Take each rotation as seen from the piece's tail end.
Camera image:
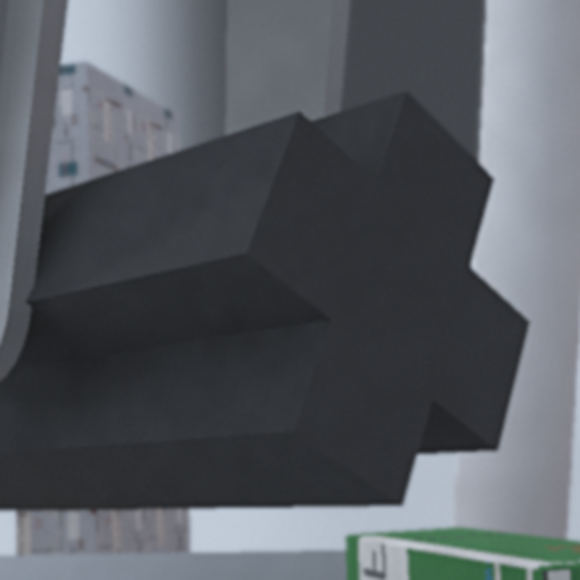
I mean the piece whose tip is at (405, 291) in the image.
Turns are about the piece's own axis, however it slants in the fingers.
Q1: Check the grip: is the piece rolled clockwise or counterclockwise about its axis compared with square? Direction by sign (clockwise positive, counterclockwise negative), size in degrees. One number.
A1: -21
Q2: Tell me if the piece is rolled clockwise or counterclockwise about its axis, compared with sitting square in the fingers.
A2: counterclockwise
